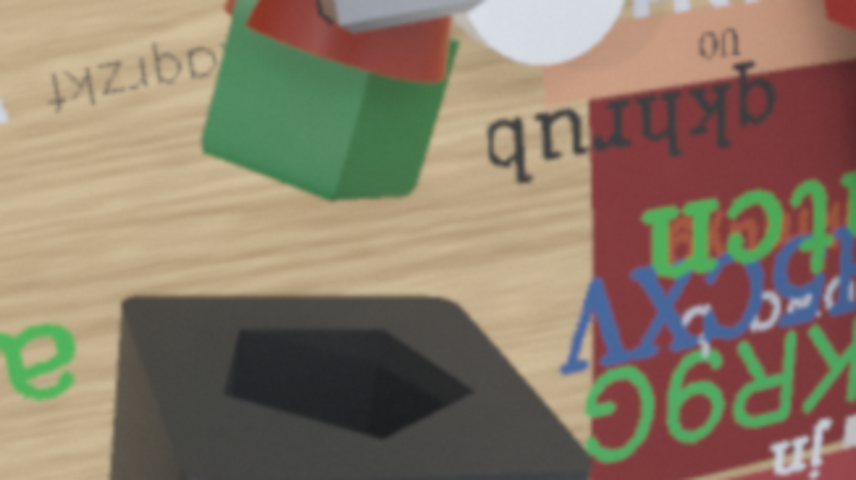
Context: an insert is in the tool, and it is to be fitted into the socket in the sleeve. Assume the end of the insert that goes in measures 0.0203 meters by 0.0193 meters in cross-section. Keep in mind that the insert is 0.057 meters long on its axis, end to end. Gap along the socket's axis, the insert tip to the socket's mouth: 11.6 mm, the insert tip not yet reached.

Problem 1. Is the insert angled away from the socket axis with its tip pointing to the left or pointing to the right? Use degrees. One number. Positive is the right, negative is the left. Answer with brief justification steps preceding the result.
Tip at (298, 164)
10 mm back along its center line: (328, 56)
If it were straight, that would be at (307, 53)
The difference has a component of 20.5 px to the right
At about 11.53 px/mm, that's 20.5 / 11.53 = 1.8 mm
Its rear end leans asin(1.8 / 10) = 10° that way, so its tip points to the left
=> -10

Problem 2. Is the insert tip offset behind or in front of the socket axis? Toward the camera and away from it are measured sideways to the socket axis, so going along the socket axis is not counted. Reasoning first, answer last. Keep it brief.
Tip at (298, 164), socket at (341, 374)
Gap along the axis ≈ 11.6 mm
Pushed straight in, it lands at (285, 286)
Its miss has a component of 79.6 px away from the viewer
Scale that way ≈ 4.56 px/mm
Offset = 79.6 / 4.56 = 17.5 mm
=> Behind
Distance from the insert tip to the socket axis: 18.3 mm
